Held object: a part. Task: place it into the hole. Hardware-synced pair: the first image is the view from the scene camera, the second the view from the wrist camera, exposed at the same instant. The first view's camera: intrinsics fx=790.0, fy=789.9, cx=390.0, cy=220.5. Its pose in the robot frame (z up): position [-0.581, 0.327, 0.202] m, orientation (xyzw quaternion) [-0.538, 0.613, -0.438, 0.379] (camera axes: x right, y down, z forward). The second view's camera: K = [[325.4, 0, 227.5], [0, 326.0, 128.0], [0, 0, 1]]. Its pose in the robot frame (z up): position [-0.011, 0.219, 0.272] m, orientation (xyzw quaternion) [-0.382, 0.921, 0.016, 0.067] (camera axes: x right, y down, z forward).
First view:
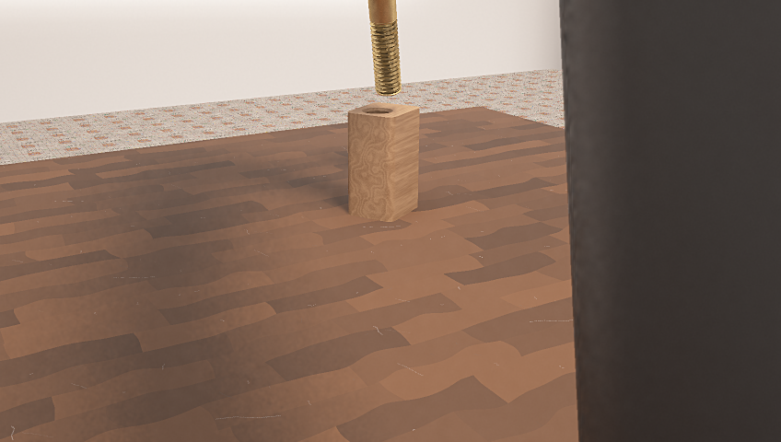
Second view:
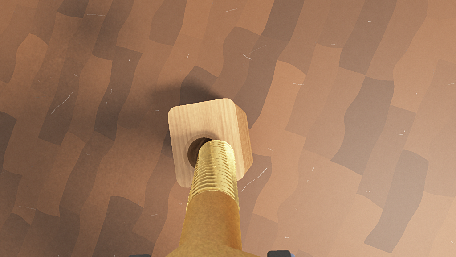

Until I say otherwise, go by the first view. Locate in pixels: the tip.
(388, 90)
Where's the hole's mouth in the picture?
(377, 110)
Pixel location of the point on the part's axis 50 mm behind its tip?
(384, 27)
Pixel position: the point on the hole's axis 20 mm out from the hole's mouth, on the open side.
(377, 84)
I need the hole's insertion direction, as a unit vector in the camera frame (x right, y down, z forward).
[-0.01, 0.94, 0.33]
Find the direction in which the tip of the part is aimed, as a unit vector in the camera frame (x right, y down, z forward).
[0.06, 0.78, 0.62]
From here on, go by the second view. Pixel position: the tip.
(216, 156)
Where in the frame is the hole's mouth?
(203, 154)
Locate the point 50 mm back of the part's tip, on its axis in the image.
(213, 203)
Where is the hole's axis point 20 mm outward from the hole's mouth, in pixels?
(195, 156)
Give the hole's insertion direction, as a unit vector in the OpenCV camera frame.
[0.14, 0.02, 0.99]
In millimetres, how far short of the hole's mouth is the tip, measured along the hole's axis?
16.7 mm
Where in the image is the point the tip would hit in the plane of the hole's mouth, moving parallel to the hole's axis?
(221, 154)
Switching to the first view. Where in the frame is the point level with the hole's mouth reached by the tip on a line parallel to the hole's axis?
(388, 112)
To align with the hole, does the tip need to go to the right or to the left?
Left
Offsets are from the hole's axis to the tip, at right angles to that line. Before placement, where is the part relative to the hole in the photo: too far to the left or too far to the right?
It's too far to the right.
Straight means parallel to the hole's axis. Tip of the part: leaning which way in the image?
Right
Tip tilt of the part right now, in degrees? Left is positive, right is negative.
-4°
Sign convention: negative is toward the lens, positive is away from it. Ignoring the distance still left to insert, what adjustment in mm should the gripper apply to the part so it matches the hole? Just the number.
6.5
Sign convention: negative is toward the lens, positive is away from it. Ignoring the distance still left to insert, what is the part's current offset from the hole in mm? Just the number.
-6.5
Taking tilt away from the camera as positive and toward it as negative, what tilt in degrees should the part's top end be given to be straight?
+19°
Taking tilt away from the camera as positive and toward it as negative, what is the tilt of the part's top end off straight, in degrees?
-19°
